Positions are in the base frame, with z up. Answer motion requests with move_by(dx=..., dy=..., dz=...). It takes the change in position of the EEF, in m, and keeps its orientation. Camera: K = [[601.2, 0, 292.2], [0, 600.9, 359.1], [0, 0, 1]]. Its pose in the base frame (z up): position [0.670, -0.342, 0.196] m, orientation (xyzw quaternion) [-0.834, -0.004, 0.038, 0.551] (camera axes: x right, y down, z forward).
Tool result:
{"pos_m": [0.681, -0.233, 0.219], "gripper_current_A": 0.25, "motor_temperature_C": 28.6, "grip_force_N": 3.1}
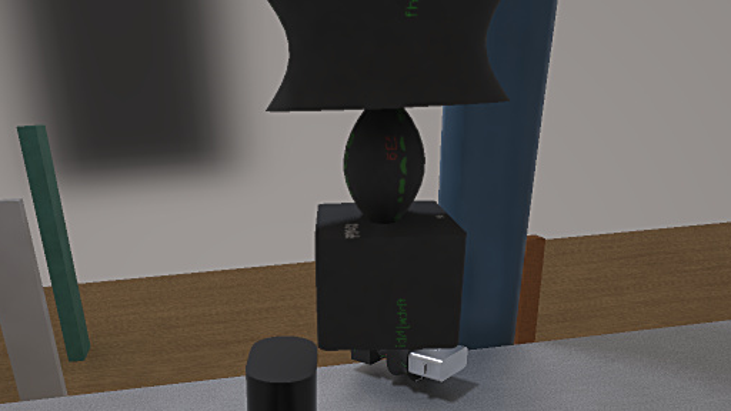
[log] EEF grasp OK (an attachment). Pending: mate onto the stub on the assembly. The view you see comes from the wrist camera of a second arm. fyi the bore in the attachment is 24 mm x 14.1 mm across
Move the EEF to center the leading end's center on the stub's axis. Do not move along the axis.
move_by(dx=-0.019, dy=0.001, dz=0.001)
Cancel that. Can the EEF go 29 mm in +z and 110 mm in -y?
move_by(dx=0.000, dy=-0.110, dz=0.029)
